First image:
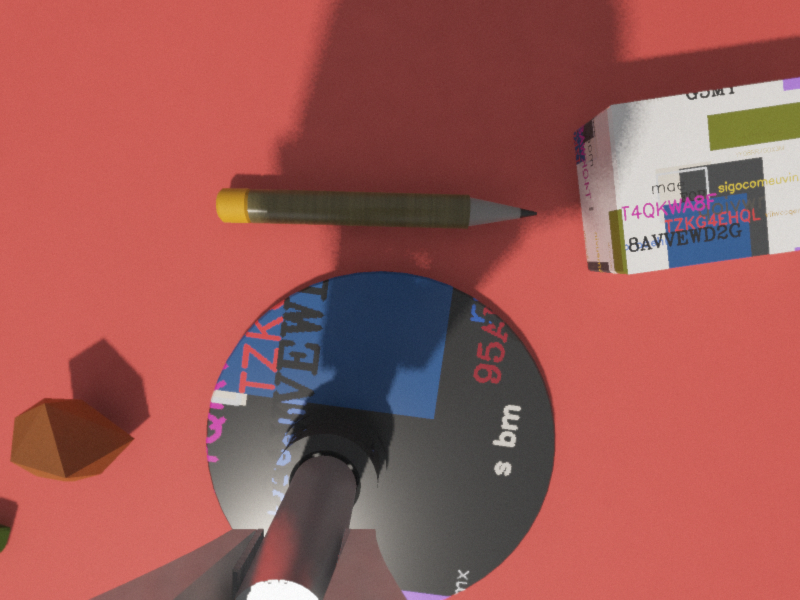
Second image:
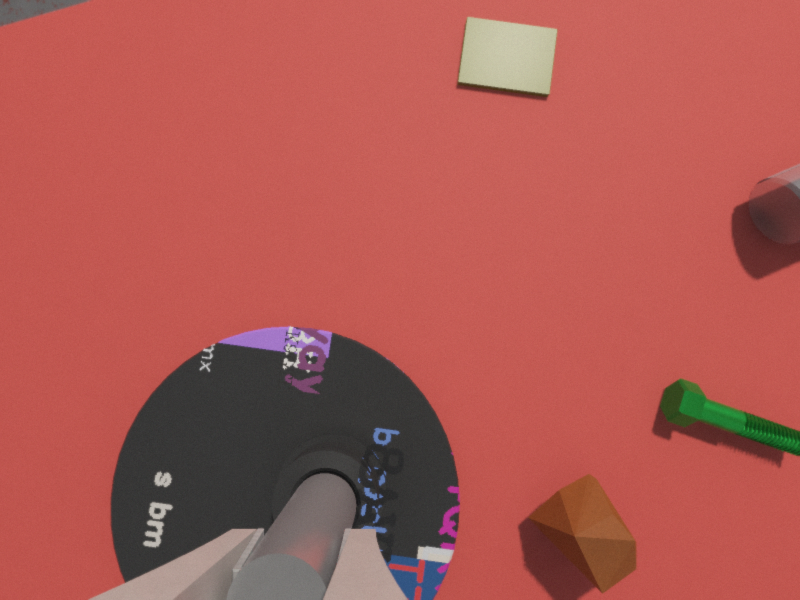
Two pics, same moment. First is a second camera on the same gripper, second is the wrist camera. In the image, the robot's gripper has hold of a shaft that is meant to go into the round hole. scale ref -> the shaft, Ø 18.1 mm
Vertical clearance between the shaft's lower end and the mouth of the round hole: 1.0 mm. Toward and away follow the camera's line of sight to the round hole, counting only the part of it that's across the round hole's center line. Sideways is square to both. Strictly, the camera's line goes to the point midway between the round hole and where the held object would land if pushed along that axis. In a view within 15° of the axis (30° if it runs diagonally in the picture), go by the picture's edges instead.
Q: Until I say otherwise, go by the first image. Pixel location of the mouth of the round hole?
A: (324, 485)
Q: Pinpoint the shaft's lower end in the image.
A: (324, 486)
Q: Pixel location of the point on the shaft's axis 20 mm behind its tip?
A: (311, 525)
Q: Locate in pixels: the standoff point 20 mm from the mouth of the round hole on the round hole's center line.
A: (312, 523)
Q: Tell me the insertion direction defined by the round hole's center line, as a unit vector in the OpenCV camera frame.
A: [0.00, -0.09, 1.00]
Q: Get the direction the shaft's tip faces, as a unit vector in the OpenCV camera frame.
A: [0.00, -0.09, 1.00]
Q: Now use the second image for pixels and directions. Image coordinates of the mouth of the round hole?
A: (324, 504)
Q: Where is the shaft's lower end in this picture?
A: (324, 506)
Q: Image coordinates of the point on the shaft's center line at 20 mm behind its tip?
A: (311, 534)
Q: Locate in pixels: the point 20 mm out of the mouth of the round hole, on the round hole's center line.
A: (312, 532)
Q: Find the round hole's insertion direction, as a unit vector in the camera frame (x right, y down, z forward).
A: [0.00, 0.09, 1.00]
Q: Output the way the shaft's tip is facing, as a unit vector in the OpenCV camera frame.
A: [0.00, 0.09, 1.00]
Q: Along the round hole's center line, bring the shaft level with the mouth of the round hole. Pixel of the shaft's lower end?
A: (324, 505)
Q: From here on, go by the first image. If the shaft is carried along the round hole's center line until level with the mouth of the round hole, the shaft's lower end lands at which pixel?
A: (324, 485)
